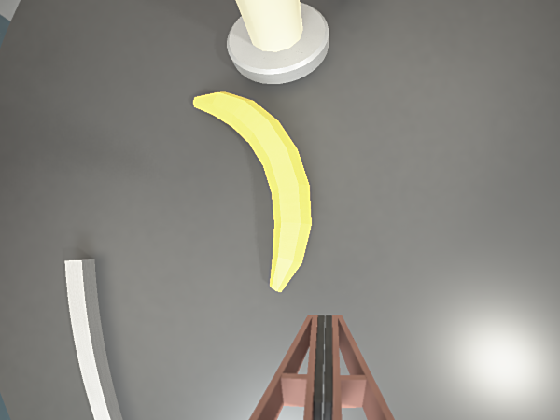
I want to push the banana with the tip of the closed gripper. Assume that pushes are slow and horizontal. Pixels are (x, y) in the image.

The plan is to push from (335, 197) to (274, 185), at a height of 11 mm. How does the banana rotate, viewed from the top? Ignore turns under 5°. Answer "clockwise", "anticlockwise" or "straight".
clockwise
